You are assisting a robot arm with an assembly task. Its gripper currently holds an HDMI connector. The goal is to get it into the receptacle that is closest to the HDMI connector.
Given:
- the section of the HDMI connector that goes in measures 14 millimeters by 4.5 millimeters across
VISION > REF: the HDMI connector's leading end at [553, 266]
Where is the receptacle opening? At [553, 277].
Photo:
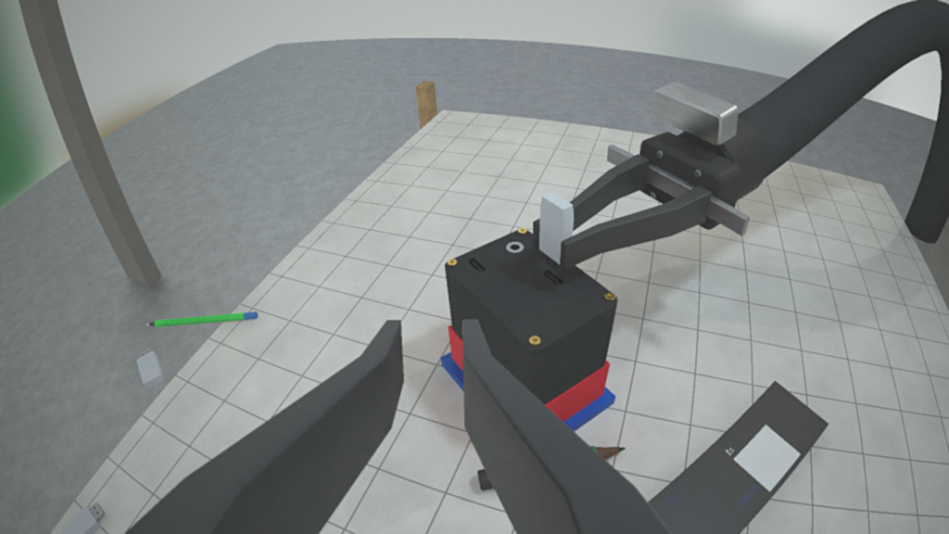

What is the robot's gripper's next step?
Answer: It's lined up and straight, so slide it straight in.
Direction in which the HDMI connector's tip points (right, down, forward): [0.06, 0.78, 0.63]
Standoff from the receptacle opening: 9 mm
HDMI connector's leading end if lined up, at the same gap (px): [553, 266]
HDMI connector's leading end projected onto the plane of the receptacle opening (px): [553, 277]
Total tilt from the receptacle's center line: 0.3 deg
